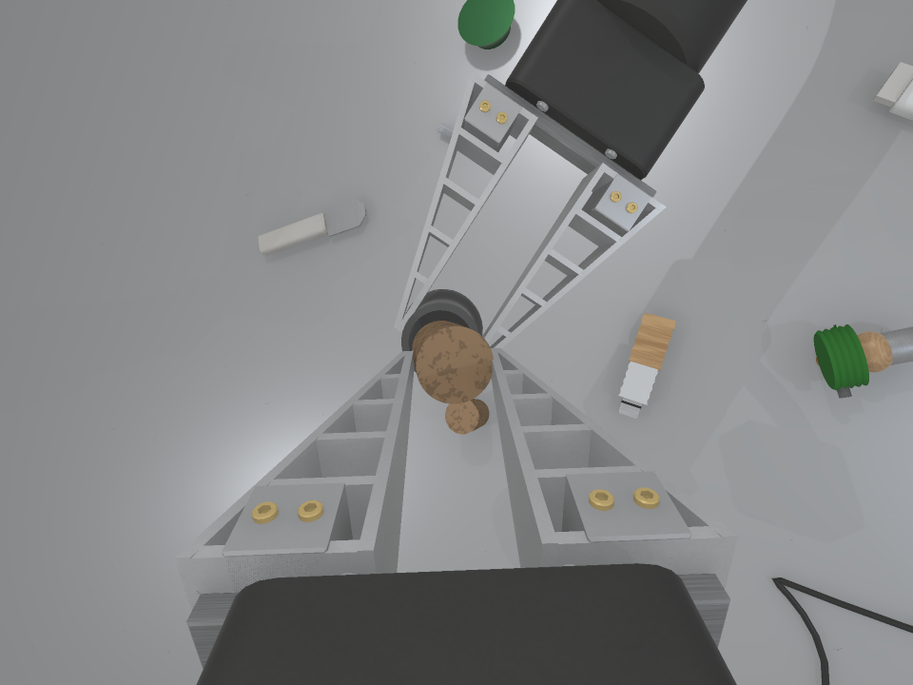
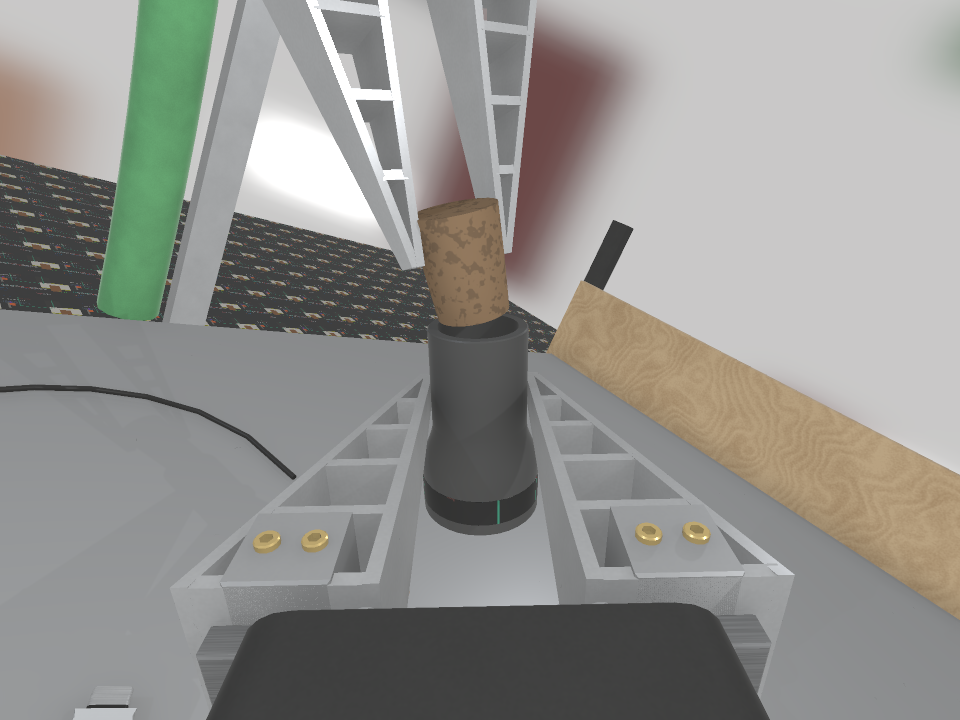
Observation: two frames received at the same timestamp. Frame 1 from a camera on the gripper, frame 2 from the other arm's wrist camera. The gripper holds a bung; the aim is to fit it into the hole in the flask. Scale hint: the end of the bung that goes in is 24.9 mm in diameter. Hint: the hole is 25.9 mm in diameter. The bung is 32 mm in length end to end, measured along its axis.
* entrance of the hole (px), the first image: (440, 342)
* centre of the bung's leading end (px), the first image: (440, 349)
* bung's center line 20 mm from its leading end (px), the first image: (449, 358)
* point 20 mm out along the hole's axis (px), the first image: (439, 349)
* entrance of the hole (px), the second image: (477, 325)
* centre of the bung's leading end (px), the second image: (473, 311)
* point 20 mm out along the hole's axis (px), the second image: (476, 262)
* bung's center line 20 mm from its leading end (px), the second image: (461, 250)
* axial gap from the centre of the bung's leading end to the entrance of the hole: 3.9 mm
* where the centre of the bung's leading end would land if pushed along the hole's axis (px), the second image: (473, 323)
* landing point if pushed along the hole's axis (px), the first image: (440, 347)
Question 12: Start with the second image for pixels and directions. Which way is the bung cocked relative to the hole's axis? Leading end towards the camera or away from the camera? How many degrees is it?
away, 4°
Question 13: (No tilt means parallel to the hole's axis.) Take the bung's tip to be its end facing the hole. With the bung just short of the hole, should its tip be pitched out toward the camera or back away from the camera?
Out toward the camera
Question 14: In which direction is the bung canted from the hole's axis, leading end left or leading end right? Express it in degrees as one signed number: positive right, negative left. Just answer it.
+9
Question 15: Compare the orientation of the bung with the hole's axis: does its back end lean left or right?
left
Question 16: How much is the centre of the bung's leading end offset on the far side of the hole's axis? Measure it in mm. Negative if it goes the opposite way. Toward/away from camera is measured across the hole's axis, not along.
+1.8
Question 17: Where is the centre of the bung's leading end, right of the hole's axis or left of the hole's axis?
left
